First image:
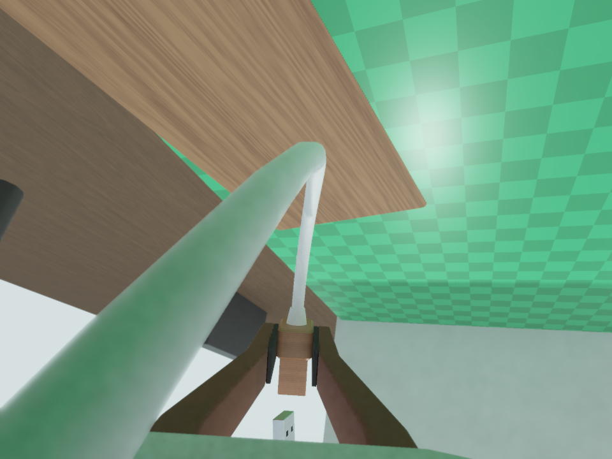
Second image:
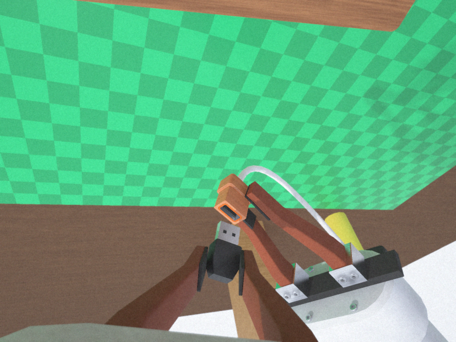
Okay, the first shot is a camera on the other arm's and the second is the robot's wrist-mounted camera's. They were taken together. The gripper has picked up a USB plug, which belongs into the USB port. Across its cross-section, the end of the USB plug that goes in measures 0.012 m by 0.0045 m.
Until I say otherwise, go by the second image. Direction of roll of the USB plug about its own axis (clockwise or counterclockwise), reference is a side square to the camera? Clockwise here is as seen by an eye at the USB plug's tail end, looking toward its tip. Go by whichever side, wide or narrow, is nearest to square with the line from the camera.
Clockwise

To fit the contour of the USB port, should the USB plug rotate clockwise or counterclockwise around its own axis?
Clockwise

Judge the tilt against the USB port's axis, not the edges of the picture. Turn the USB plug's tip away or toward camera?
away

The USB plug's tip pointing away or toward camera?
toward

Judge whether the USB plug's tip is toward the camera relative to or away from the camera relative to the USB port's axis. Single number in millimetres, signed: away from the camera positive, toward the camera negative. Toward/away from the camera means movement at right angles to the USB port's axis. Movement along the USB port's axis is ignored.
-2.3

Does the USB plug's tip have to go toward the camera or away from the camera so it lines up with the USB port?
Away

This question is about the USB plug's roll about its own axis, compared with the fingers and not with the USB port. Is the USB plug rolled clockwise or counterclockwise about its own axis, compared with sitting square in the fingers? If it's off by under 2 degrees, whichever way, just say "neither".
Clockwise

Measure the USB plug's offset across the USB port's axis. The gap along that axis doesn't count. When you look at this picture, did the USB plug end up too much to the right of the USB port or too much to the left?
right

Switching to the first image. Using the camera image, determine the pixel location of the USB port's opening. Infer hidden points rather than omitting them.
(292, 385)

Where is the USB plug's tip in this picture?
(283, 414)

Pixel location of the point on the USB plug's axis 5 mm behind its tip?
(283, 428)

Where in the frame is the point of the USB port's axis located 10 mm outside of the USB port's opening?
(290, 411)

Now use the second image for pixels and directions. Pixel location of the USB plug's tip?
(229, 225)

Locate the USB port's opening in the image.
(230, 212)

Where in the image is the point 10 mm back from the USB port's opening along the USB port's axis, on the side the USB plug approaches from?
(226, 225)

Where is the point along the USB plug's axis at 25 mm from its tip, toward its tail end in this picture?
(221, 270)

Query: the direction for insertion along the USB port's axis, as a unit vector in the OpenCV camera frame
[0.19, -0.60, 0.78]

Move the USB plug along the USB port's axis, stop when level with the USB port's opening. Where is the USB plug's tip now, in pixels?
(233, 210)

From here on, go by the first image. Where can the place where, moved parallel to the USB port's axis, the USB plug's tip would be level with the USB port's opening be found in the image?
(285, 385)
